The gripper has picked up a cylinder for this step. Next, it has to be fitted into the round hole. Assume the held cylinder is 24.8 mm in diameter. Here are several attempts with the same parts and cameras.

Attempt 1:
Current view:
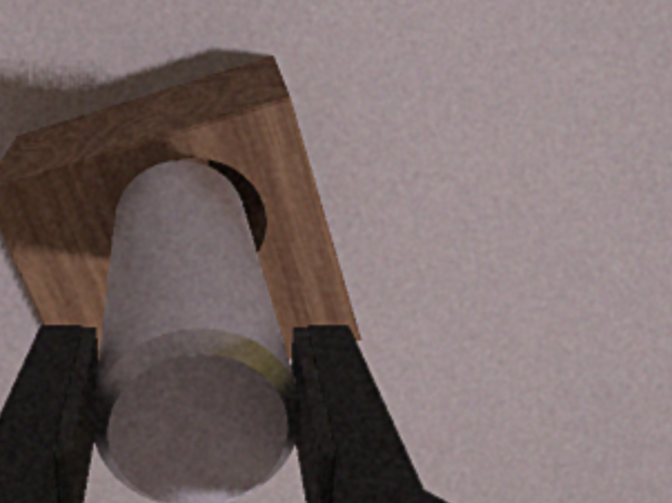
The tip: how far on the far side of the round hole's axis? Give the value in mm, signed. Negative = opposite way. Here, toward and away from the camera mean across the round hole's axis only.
-2.7
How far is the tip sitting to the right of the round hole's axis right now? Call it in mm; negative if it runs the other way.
-3.1
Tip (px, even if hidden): x=179, y=218
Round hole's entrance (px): x=195, y=224

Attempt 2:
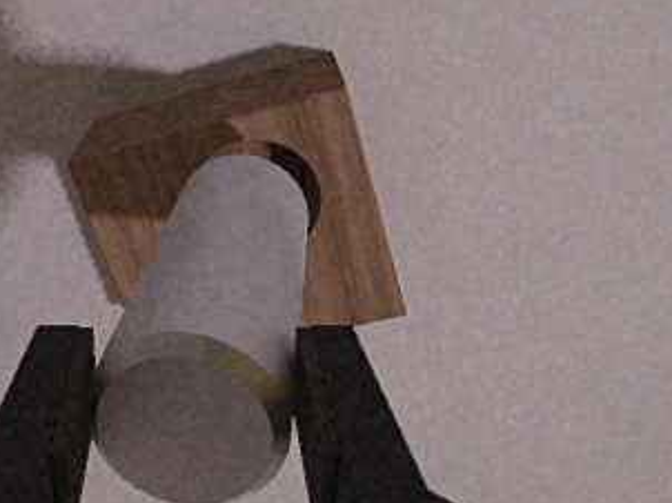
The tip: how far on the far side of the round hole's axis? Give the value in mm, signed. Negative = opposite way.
-6.3
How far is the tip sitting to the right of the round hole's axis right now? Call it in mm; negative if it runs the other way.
-2.5
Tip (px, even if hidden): x=243, y=211
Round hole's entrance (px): x=256, y=200

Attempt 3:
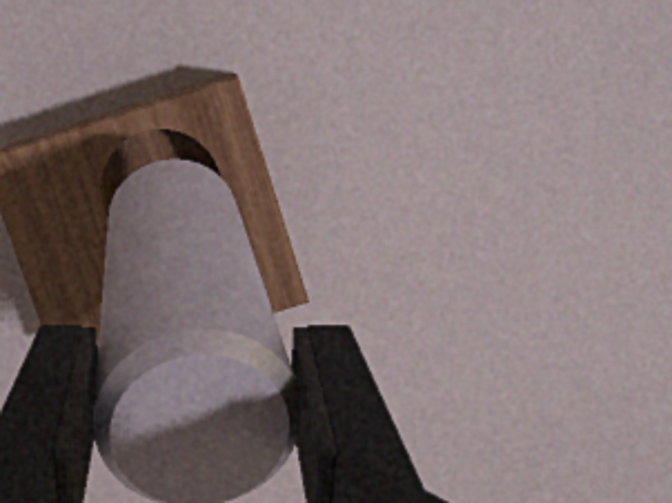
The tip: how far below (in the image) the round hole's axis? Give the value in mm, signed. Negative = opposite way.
-0.2
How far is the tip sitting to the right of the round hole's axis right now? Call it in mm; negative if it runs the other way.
3.6
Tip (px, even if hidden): x=172, y=216
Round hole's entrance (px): x=161, y=189

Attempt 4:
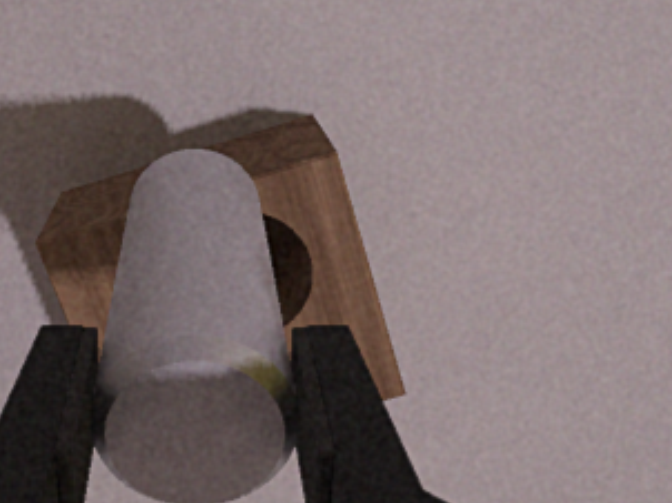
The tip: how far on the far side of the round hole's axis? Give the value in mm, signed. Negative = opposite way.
-17.3
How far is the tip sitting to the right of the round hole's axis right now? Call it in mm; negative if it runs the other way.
-8.4
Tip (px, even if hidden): x=194, y=205
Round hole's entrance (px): x=243, y=277

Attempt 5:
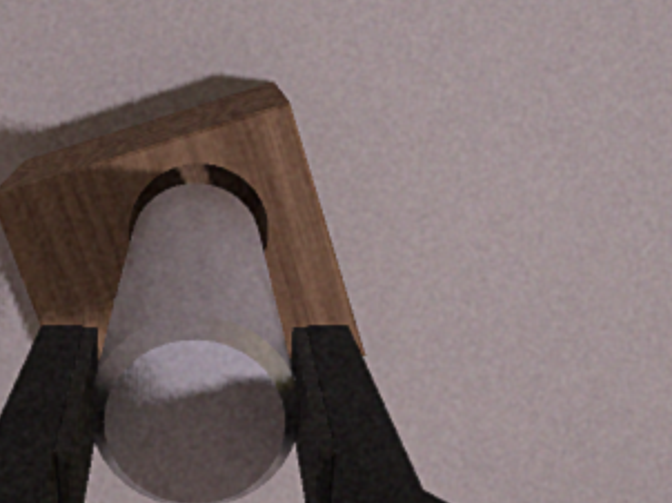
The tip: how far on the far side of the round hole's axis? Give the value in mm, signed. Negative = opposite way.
0.5
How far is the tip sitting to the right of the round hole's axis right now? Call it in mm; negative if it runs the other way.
-0.6
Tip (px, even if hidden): x=195, y=242
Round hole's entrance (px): x=198, y=231

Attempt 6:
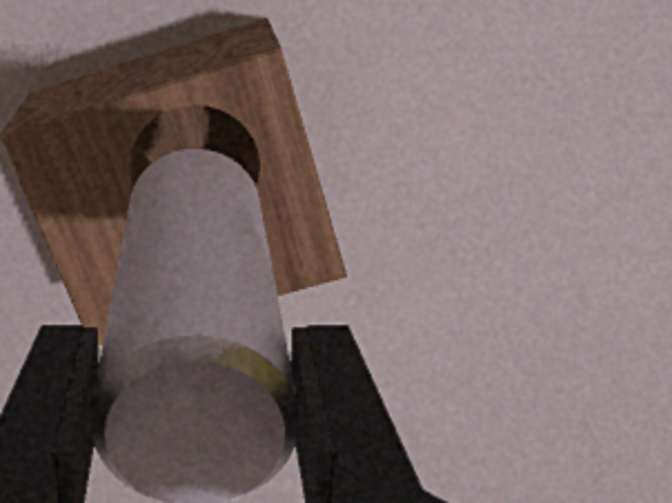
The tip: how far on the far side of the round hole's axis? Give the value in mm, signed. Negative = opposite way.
0.0
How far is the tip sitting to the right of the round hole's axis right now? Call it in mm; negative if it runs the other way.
0.0
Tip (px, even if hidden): x=194, y=205
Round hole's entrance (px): x=194, y=167

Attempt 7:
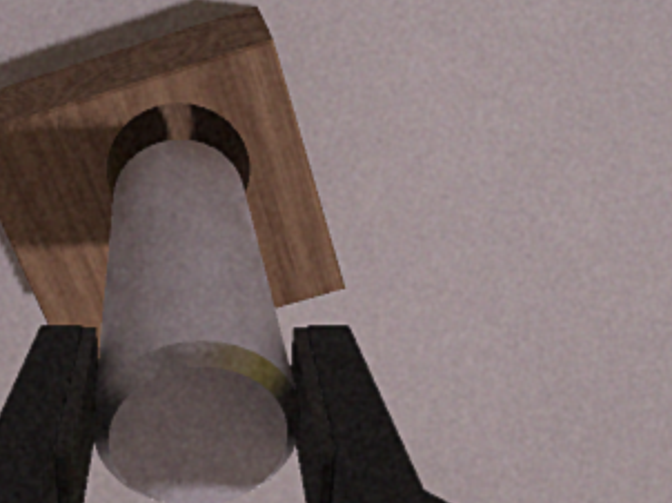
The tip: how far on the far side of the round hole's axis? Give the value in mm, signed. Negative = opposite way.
2.8
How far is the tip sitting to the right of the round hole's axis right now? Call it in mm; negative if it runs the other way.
0.1
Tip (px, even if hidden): x=178, y=195
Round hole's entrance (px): x=178, y=171

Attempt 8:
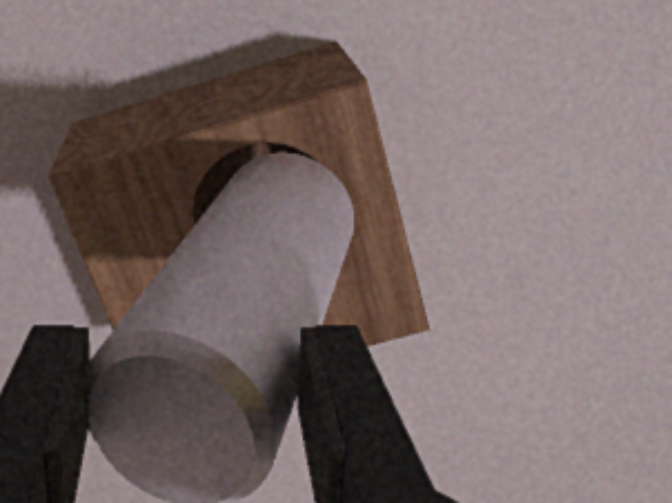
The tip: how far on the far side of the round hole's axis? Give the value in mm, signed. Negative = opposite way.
-0.7
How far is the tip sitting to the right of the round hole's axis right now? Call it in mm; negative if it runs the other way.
4.5
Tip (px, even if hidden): x=289, y=210
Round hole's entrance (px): x=265, y=211
